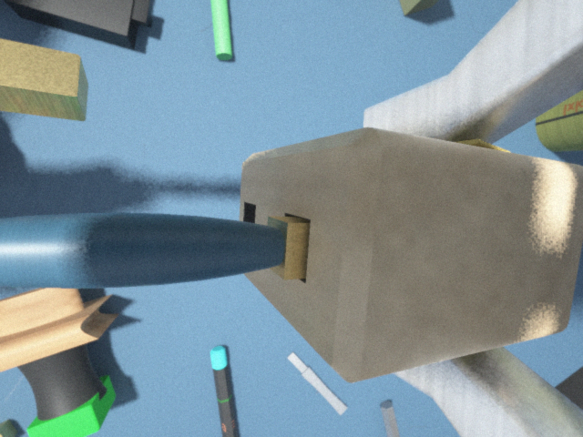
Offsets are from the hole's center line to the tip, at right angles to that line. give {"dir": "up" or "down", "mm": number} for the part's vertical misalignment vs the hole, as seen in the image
{"dir": "up", "mm": 22.6}
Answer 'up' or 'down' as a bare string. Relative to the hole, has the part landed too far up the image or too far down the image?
up
